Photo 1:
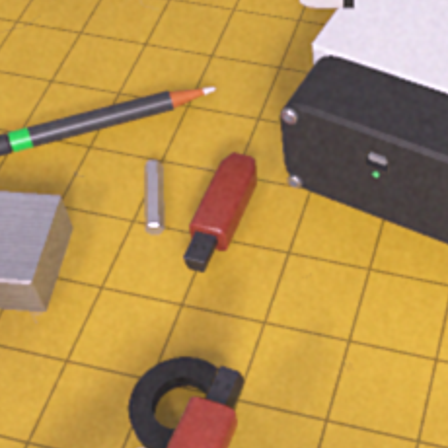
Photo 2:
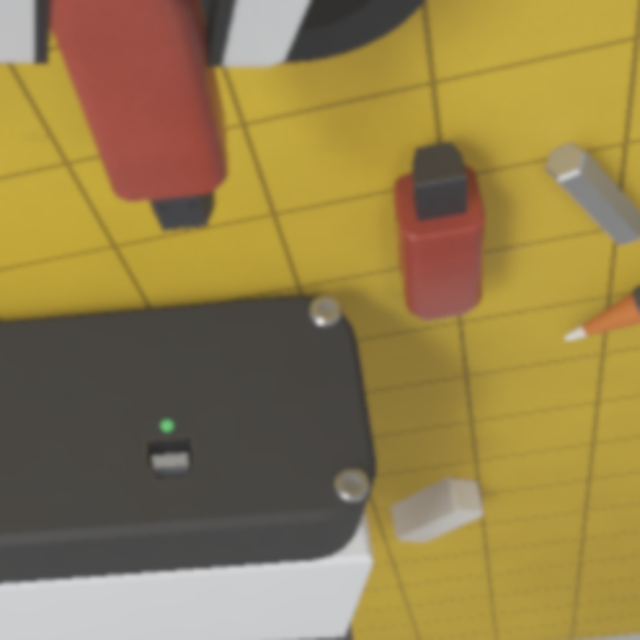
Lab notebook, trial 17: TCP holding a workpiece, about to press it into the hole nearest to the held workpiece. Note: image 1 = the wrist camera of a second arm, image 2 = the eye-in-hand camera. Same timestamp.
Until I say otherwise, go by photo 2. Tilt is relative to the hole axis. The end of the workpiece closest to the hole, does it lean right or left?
It leans right.

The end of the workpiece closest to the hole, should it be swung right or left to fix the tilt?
It should be swung left.

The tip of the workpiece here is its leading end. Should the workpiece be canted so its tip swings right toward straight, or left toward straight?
Left

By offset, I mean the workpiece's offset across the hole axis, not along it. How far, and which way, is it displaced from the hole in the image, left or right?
4 mm right

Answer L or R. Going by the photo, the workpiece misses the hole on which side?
R

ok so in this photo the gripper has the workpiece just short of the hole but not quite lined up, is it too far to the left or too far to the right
too far to the right
